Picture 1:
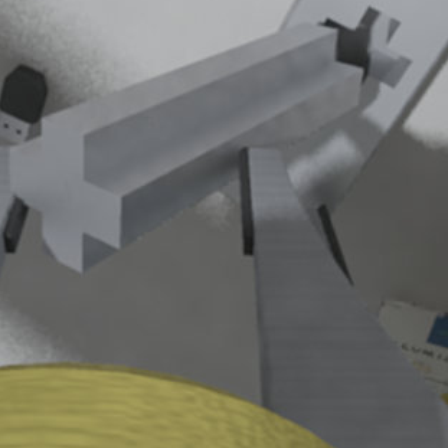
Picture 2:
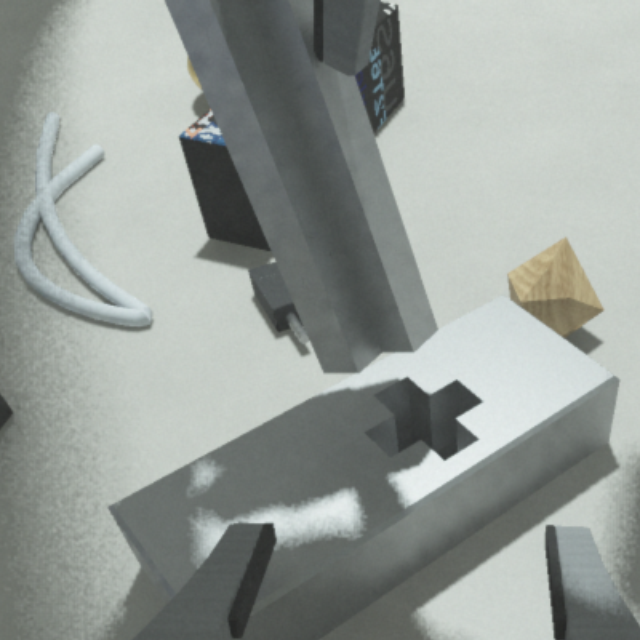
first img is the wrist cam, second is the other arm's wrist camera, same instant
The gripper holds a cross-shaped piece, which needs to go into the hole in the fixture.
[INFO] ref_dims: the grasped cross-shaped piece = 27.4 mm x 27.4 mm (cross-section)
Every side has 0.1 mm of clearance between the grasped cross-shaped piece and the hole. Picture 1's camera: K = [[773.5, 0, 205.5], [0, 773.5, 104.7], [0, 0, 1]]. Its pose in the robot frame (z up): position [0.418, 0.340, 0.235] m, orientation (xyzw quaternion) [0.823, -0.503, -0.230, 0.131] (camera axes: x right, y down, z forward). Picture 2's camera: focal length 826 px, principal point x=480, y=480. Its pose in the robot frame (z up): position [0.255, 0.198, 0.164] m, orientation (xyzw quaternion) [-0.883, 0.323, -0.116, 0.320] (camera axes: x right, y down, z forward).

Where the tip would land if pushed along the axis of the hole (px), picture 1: x=322, y=48
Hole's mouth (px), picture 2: x=425, y=416
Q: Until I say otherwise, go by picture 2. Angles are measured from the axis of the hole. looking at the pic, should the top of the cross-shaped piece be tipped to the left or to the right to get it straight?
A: right
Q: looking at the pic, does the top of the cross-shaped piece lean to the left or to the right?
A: left
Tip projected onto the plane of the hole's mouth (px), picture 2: x=384, y=401
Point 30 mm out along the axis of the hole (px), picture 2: x=417, y=315
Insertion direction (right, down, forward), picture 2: [0.00, 0.64, 0.77]
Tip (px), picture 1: x=314, y=74
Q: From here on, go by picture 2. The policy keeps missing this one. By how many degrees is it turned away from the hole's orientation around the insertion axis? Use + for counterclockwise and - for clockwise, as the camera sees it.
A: 23°
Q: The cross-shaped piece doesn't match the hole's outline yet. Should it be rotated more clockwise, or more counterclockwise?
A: It should be rotated more clockwise.
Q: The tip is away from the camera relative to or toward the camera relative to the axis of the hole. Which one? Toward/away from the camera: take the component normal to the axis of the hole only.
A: Away
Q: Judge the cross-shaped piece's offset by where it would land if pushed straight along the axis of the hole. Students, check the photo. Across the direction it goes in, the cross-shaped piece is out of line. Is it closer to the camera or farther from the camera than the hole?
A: Farther
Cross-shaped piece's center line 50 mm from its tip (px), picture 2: x=288, y=107
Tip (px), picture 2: x=377, y=342
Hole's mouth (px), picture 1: x=361, y=53
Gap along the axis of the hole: 18.4 mm
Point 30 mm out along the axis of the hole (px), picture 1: x=352, y=98
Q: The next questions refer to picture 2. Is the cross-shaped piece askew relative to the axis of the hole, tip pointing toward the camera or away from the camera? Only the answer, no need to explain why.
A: Toward
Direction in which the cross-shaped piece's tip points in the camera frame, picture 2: [0.27, 0.80, 0.53]
